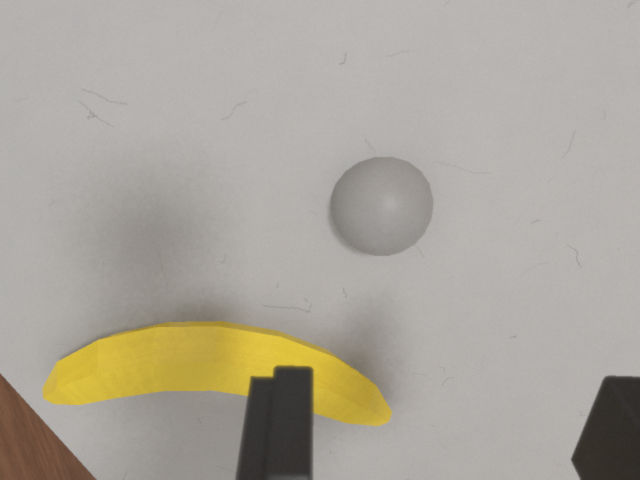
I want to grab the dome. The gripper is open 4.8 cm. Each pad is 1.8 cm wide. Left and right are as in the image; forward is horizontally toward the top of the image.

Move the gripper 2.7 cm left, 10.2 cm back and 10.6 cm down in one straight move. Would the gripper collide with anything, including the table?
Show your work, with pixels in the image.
Path of the gripper's tip: [449, 415] to [309, 394]
Height above the table: 10.6 cm to 0.0 cm
After 11.6 cm, a finger hits the banana at [243, 375].
Answer: Yes.
